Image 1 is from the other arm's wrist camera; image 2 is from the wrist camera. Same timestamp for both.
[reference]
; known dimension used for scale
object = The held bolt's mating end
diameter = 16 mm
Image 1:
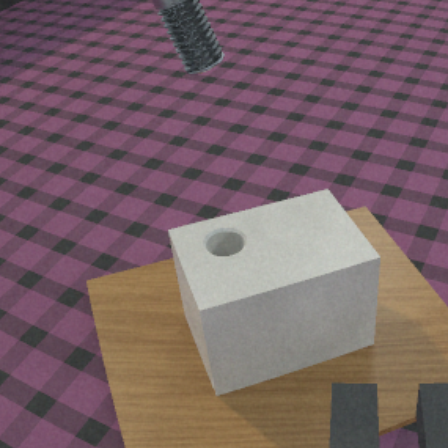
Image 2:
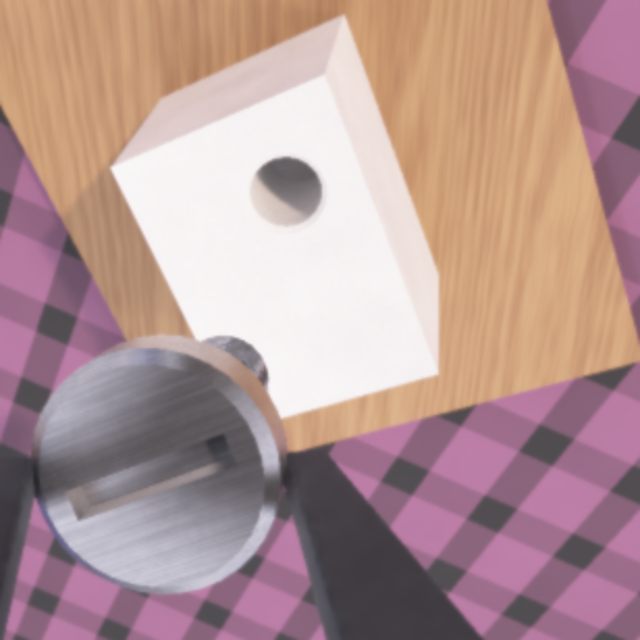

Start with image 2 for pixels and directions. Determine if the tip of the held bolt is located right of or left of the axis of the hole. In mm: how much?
0 mm
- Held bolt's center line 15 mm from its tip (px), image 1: (189, 29)
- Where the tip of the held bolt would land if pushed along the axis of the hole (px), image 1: (224, 241)
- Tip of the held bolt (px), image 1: (205, 64)
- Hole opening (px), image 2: (284, 194)
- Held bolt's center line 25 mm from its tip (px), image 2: (197, 414)
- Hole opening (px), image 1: (224, 241)
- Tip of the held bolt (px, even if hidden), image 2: (224, 379)
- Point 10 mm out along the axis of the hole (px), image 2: (279, 210)

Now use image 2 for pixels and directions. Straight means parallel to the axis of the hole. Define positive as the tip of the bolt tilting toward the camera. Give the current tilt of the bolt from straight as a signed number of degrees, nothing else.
-19
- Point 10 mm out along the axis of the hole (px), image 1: (222, 223)
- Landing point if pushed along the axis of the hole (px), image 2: (284, 194)
